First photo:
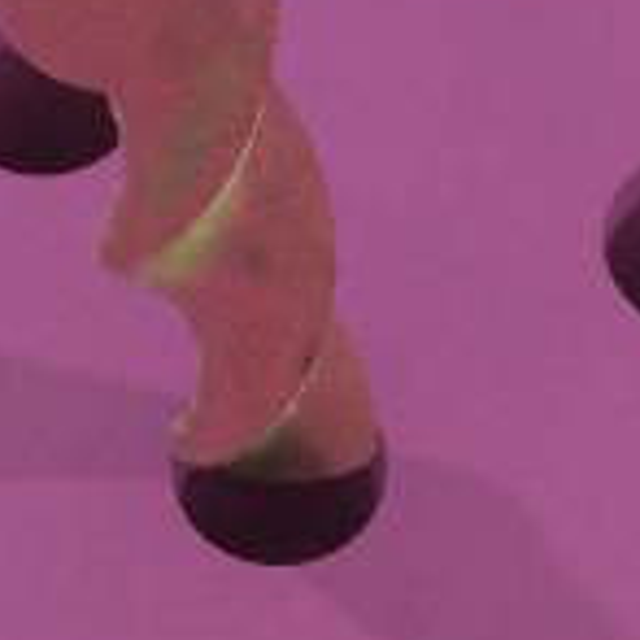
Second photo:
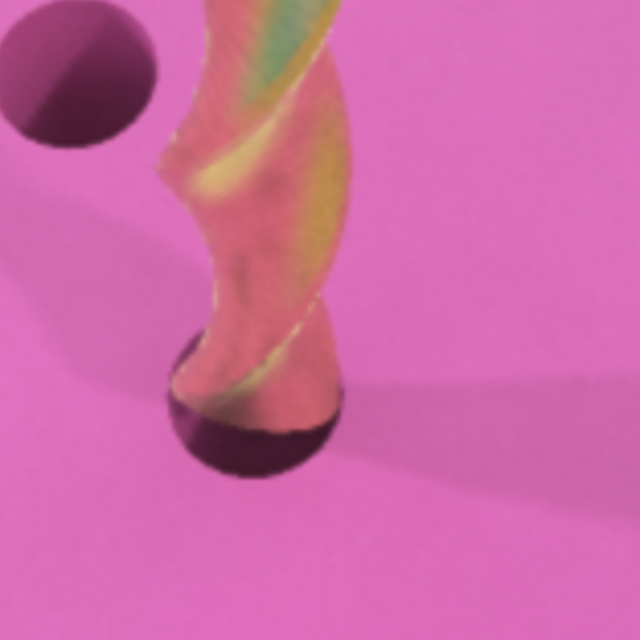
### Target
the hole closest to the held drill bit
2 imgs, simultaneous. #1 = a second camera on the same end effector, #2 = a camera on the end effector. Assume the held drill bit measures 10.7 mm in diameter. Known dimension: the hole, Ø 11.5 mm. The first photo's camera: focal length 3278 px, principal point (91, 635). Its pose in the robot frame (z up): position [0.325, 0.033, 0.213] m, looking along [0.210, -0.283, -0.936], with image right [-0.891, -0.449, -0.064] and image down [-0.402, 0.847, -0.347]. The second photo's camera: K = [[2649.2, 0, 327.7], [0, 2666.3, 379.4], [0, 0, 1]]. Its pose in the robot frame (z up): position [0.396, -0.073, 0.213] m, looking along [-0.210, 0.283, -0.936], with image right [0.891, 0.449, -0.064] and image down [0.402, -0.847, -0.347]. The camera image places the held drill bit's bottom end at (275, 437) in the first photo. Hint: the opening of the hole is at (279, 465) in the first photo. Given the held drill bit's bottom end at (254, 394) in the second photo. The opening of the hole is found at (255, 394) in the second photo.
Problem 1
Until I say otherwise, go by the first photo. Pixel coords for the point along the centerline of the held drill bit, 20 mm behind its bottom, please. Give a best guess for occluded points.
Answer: (234, 302)

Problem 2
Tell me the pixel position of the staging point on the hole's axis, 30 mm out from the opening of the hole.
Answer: (272, 197)

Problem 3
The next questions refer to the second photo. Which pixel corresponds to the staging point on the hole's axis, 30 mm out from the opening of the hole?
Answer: (205, 202)

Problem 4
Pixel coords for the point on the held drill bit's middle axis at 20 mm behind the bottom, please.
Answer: (254, 242)

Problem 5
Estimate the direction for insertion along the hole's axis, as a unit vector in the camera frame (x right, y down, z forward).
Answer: [0.06, 0.35, 0.94]

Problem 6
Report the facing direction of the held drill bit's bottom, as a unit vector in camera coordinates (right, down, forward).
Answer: [-0.02, 0.43, 0.90]

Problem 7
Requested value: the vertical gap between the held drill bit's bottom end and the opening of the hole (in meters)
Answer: 0.002

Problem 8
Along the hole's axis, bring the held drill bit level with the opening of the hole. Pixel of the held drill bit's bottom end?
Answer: (257, 405)

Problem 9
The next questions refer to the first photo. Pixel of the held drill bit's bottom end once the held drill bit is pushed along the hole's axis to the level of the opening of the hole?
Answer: (276, 452)

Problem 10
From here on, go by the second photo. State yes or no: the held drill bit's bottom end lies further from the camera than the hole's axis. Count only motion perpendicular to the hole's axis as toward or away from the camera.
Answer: no

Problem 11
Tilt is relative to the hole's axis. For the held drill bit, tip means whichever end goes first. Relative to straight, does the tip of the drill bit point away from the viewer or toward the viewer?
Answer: toward

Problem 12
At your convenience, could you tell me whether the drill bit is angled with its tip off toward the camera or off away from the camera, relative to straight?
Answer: Toward
